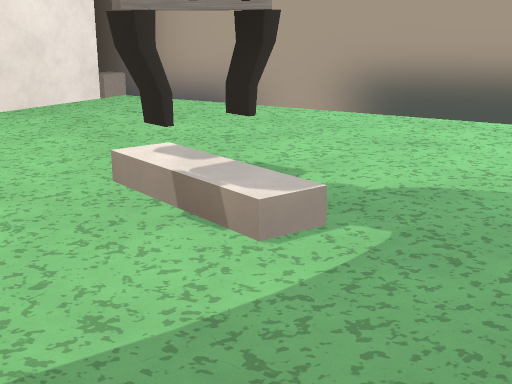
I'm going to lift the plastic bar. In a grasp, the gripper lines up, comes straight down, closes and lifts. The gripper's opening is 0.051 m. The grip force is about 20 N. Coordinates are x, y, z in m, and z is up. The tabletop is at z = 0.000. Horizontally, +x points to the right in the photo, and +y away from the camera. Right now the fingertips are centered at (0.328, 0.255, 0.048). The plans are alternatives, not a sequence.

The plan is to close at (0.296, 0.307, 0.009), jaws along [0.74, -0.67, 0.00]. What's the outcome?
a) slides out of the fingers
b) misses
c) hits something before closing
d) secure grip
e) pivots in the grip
c

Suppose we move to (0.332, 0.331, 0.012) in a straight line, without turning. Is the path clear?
No.

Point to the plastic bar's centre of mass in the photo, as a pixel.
(206, 182)

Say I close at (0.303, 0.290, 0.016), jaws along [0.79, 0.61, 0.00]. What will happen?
It's held firmly, and lifts cleanly.

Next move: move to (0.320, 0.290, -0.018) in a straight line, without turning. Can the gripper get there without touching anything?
No

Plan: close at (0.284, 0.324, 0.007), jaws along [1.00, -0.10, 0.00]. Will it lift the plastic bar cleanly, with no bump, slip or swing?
No.

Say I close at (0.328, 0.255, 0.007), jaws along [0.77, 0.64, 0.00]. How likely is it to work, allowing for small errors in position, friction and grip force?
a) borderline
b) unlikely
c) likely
a

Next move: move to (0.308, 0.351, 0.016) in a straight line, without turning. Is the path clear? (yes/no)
no
